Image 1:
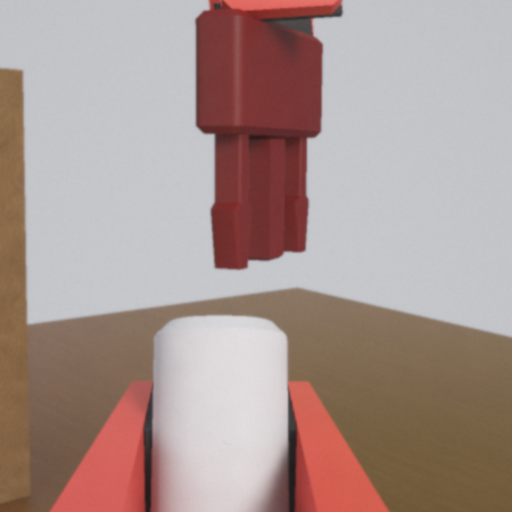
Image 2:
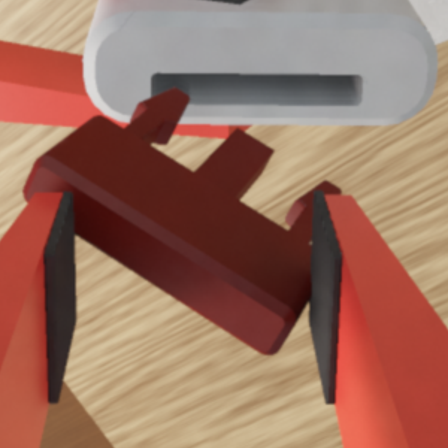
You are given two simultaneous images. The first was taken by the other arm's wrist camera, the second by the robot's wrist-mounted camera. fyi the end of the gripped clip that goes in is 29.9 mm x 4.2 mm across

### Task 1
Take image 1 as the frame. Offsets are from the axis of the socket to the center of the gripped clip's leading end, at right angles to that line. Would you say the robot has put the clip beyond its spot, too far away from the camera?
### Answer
No

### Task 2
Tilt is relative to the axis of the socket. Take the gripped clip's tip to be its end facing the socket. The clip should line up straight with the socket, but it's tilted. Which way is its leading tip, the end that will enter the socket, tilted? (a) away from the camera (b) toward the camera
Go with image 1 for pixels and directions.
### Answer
a

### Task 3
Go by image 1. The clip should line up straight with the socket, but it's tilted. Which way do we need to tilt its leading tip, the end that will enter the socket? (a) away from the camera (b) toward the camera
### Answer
b

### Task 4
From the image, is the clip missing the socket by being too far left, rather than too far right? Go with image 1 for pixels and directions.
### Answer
No
